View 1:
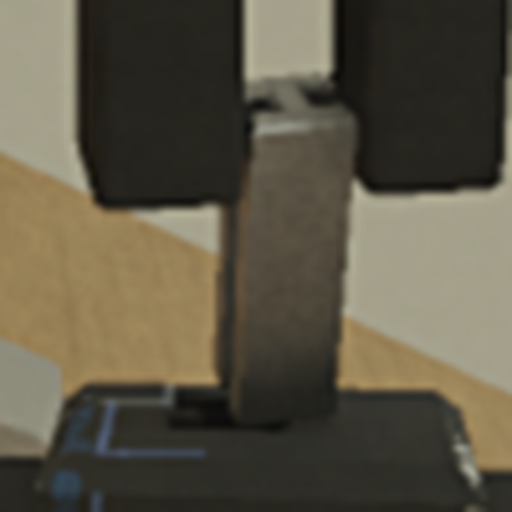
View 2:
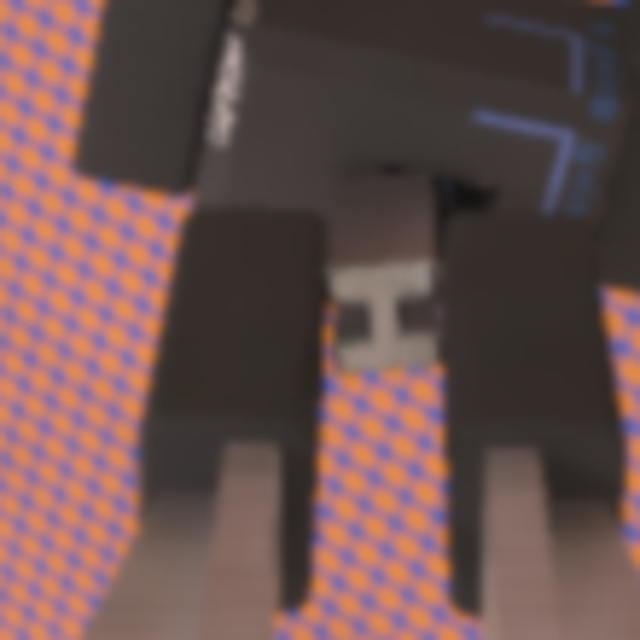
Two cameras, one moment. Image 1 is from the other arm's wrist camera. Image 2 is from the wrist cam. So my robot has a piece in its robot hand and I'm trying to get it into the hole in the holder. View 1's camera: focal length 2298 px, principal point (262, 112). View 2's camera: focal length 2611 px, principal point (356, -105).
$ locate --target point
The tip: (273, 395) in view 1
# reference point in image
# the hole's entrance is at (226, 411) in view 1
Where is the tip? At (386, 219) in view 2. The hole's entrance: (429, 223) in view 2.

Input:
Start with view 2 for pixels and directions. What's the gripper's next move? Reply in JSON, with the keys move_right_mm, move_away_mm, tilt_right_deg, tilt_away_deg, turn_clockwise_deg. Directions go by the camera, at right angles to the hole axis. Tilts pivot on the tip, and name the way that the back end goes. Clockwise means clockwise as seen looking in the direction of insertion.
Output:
{"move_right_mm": 3.4, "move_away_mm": 1.0, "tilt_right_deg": -1, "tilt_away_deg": 19, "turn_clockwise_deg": 18}
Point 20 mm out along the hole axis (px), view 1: (232, 152)
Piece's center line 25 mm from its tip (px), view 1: (289, 106)
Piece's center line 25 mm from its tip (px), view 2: (384, 318)
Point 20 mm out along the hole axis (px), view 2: (418, 381)
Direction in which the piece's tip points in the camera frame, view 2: [0.02, -0.15, 0.99]
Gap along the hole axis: 1 mm
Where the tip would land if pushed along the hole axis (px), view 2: (387, 209)
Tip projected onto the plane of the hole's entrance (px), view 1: (272, 414)

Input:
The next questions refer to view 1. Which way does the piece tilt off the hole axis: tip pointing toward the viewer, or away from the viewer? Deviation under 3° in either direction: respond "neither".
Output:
Away

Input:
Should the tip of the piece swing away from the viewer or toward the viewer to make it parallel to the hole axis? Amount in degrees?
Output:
Toward, 19°
